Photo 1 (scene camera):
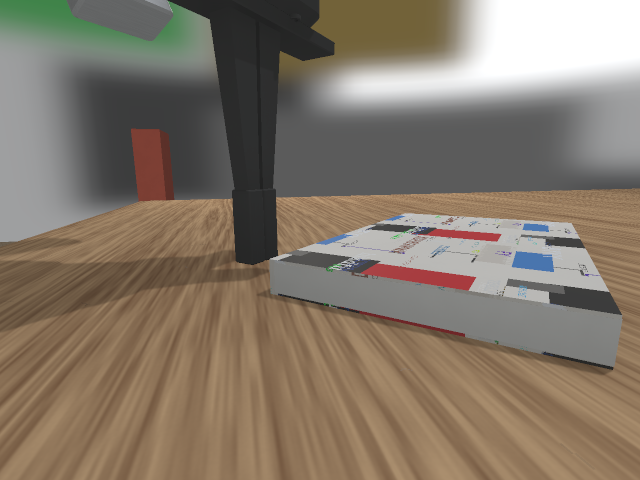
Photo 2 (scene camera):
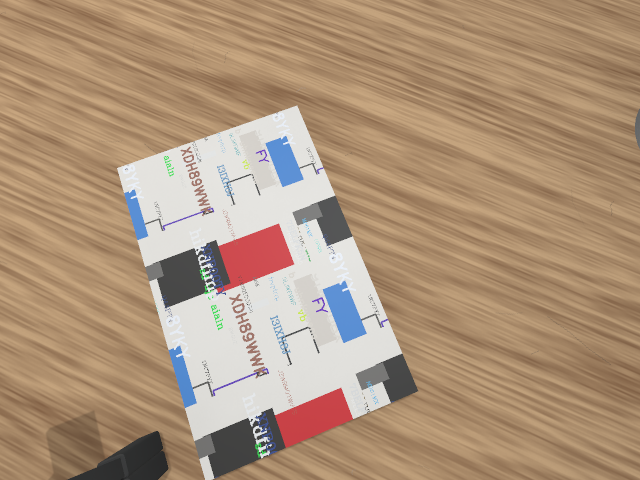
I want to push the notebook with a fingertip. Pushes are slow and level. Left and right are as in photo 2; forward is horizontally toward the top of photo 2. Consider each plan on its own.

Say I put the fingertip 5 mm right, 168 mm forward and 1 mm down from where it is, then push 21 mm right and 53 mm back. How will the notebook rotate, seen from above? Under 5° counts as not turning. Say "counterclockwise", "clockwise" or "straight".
straight

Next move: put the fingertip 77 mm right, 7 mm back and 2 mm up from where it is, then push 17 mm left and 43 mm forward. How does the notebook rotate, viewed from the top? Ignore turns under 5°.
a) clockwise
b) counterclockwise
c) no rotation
c

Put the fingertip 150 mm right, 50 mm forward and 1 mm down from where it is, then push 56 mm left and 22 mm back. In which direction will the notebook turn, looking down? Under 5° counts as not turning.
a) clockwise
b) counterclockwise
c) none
a

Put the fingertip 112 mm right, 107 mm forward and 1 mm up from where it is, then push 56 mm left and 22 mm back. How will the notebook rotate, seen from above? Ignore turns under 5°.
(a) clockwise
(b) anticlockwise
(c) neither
c

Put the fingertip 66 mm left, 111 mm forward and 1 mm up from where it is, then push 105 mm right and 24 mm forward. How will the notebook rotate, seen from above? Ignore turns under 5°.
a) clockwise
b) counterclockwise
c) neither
a

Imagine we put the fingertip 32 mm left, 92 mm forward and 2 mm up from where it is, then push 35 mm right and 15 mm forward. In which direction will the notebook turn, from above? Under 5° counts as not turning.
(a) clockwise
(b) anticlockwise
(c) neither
a

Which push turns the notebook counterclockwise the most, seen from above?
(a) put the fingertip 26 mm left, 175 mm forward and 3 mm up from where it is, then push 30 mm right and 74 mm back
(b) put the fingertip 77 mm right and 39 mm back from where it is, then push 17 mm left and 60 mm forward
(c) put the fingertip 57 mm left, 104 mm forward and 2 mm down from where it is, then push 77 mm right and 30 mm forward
(a)

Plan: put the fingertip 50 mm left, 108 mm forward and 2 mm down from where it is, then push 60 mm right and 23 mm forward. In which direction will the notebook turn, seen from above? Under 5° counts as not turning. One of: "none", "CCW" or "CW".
CW

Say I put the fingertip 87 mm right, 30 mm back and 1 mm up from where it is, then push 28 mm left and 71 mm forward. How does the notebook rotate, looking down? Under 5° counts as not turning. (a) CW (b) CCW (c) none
c

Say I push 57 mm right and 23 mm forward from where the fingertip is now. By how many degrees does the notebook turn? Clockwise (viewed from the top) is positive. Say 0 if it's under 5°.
-21

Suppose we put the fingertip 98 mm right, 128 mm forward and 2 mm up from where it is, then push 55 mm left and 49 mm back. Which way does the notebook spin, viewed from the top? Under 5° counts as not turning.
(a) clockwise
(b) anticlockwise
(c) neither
c

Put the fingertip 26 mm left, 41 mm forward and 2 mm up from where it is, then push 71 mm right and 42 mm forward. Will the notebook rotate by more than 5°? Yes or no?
No

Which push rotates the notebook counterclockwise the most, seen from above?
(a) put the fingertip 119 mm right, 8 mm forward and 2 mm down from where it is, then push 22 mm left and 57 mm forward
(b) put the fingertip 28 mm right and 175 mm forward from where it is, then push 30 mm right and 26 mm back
(a)
